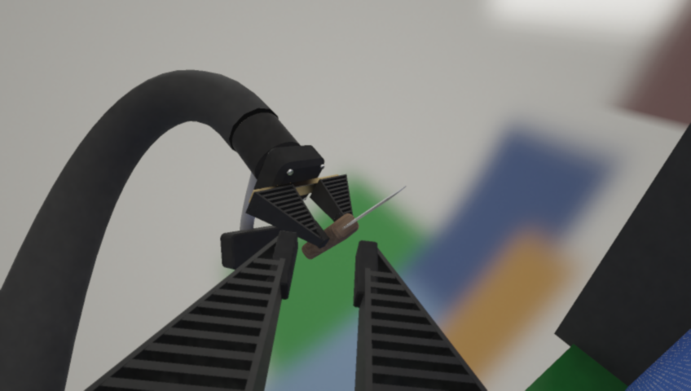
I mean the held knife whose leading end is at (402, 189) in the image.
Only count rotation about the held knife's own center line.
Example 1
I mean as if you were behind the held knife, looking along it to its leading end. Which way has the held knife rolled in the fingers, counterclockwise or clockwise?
clockwise
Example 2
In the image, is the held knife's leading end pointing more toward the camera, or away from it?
toward
